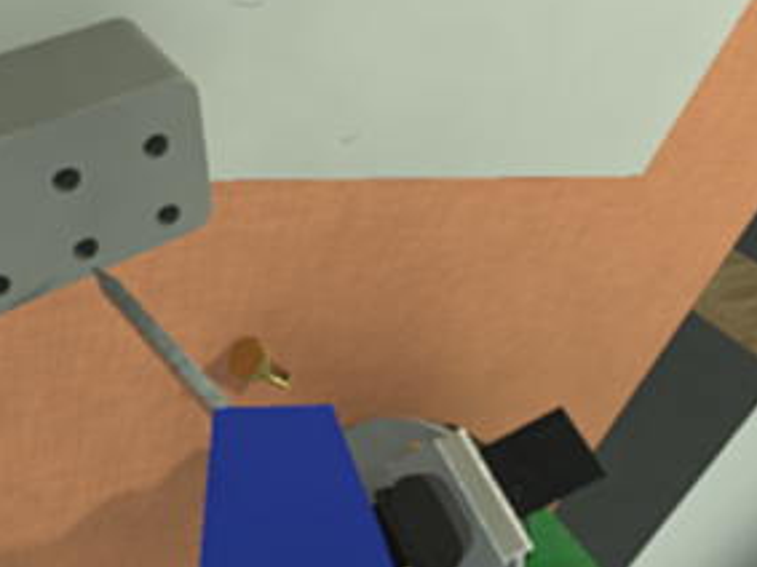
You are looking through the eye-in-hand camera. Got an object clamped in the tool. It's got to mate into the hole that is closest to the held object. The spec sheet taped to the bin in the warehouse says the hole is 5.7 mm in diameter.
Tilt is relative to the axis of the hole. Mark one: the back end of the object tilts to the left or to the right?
right

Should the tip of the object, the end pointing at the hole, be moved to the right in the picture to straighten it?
Yes

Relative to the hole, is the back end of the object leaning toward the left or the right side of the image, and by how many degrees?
Toward the right side, 11 degrees
